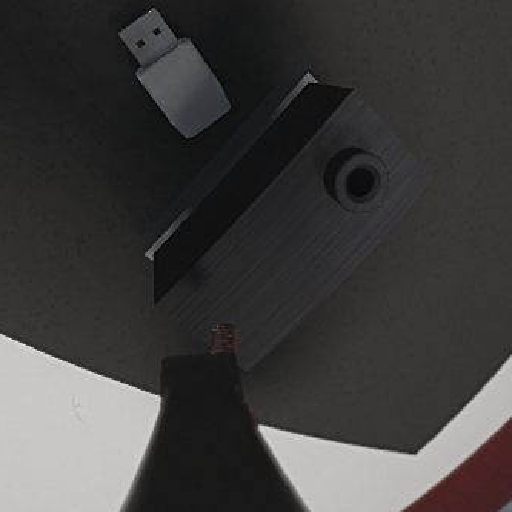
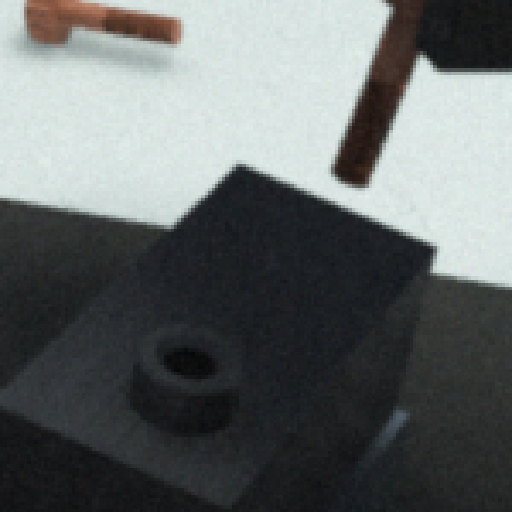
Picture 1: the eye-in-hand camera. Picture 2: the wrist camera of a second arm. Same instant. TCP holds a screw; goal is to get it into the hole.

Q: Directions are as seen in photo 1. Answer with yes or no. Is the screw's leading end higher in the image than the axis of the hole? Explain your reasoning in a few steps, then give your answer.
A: Tip at [225, 332], hole at [363, 184]
Gap along the axis ≈ 4.1 mm
Pushed straight in, it lands at [223, 323]
Its miss has a component of 135.7 px down in the image
Scale that way ≈ 4.19 px/mm
Offset = 135.7 / 4.19 = 32.4 mm
Final answer: no

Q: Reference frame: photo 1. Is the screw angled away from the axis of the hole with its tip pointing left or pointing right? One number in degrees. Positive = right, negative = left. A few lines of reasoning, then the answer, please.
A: Tip at [225, 332]
10 mm back along its center line: [223, 362]
If it were straight, that would be at [232, 359]
The difference has a component of 9.1 px left
At about 4.92 px/mm, that's 9.1 / 4.92 = 1.8 mm
Its back end leans asin(1.8 / 10) = 10° that way, so its tip points right
Final answer: 10

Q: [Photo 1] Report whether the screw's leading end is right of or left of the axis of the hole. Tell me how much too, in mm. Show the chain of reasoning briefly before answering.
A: Tip at [225, 332], hole at [363, 184]
Gap along the axis ≈ 4.1 mm
Pushed straight in, it lands at [223, 323]
Its miss has a component of 128.3 px left
Scale that way ≈ 4.33 px/mm
Offset = 128.3 / 4.33 = 29.6 mm
Final answer: left, 29.6 mm

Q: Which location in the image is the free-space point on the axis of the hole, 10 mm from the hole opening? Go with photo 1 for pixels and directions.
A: [384, 197]

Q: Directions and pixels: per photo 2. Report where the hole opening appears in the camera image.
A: [191, 356]

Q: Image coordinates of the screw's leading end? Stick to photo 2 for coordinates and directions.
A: [349, 178]

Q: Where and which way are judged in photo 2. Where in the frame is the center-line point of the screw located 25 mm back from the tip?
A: [413, 11]

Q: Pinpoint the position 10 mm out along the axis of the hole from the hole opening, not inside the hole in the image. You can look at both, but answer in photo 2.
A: [203, 290]

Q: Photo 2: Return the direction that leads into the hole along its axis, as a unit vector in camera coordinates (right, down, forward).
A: [-0.22, 0.72, 0.66]

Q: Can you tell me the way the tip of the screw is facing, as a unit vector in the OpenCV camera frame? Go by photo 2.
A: [-0.36, 0.77, 0.52]

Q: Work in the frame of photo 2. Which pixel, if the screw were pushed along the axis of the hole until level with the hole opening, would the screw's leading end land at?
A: [343, 203]
